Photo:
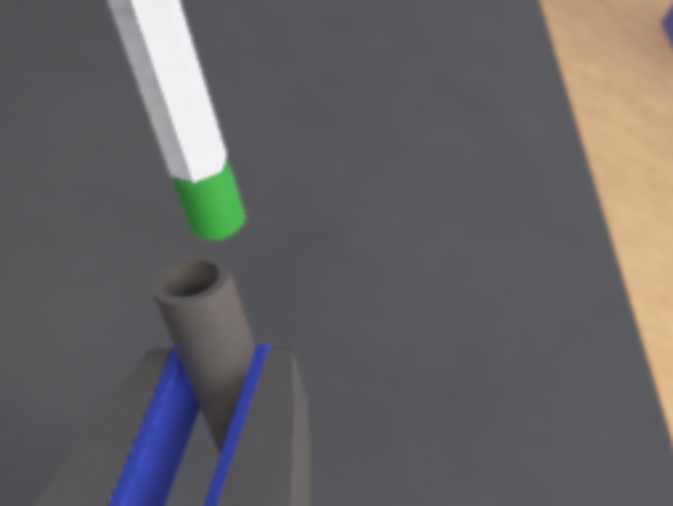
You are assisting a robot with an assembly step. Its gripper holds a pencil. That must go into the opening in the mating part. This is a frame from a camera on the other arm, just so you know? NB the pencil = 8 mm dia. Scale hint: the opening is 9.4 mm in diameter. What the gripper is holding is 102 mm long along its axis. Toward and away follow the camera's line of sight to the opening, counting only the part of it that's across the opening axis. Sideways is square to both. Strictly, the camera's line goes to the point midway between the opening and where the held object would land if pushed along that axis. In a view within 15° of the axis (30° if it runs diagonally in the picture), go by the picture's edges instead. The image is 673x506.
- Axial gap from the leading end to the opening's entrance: 14.0 mm
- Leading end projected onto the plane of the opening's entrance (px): (244, 303)
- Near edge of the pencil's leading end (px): (223, 238)
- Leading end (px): (219, 227)
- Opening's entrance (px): (190, 278)

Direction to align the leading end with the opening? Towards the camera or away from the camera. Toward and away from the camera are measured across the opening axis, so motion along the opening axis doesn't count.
Away
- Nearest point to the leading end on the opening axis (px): (162, 204)
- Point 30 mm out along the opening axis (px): (125, 104)
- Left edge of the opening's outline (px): (161, 287)
